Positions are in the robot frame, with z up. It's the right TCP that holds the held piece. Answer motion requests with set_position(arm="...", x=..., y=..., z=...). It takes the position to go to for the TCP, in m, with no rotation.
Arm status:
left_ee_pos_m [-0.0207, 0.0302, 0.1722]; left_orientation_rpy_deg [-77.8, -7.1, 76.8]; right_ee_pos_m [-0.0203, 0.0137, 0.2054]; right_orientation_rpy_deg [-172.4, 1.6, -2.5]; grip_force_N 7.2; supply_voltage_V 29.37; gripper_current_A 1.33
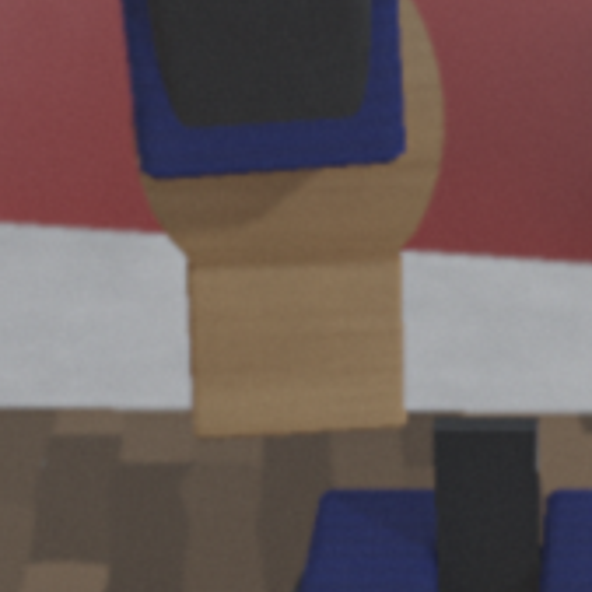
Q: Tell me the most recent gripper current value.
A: 1.33 A
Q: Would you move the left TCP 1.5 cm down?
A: set_position(arm="left", x=-0.0207, y=0.0302, z=0.1572)
